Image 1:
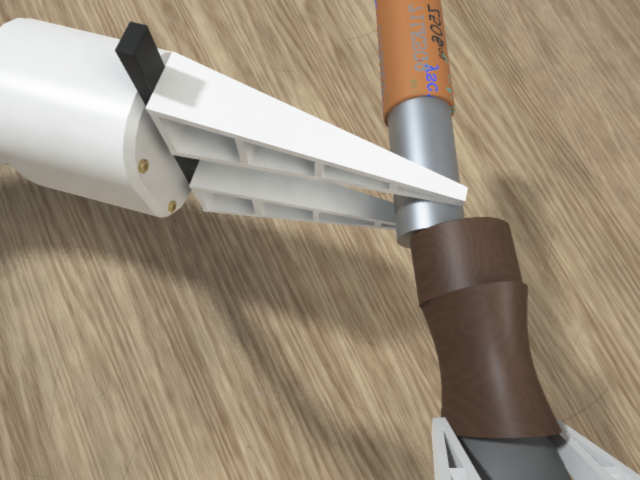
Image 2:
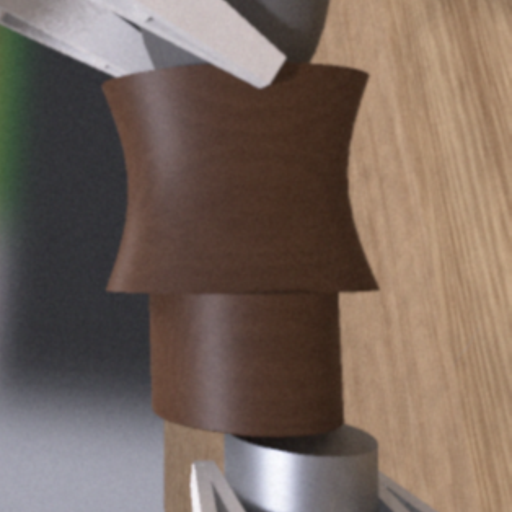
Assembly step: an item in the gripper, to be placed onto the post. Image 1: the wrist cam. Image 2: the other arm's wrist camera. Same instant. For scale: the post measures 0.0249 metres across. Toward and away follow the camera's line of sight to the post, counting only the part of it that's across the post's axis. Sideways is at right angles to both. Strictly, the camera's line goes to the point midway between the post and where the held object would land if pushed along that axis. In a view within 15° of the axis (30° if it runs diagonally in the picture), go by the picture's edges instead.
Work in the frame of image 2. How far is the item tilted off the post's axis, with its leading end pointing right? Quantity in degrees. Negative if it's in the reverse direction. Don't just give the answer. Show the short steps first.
Leading end at [244, 414]
50 mm back along its center line: [235, 151]
If it were straight, that would be at [242, 149]
The difference has a component of 8.3 px left
At about 5.56 px/mm, that's 8.3 / 5.56 = 1.5 mm
Its back end leans asin(1.5 / 50) = 2° that way, so its leading end points right
So: 2
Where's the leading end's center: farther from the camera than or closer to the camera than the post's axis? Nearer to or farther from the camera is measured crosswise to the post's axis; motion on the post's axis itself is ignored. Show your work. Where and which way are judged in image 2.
Image 2: leading end at [244, 414], post at [298, 432]
Image 1: leading end at [458, 235], post at [431, 238]
Let g be the gap along the axis, d the offset away from image 2's camera, and s the offset to the right in image 2
s ≈ -9.1 mm
In image 2 it looks 2.2 mm out along the axis: 0.96 g + 0.27 d + 0.01 s = 2.2
In image 1 it looks 9.2 mm across the axis (right is positive): 0.77 d - 0.63 s = 9.2
Solving: g = 1.1 mm, d = 4.5 mm
So: farther
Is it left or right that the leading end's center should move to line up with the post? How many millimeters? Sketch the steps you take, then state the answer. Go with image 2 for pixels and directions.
Leading end at [244, 414], post at [298, 432]
Gap along the axis ≈ 1.2 mm
Pushed straight on, it lands at [244, 420]
Its miss has a component of 54.2 px left
Scale that way ≈ 5.93 px/mm
Offset = 54.2 / 5.93 = 9.1 mm
So: 9.1 mm right
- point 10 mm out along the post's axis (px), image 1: [433, 265]
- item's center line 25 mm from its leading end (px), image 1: [471, 305]
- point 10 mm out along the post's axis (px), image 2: [297, 376]
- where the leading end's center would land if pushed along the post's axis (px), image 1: [457, 232]
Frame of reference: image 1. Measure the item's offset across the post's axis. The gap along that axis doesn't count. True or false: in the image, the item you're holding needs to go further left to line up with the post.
True
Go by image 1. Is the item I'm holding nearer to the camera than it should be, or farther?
It's nearer than it should be.
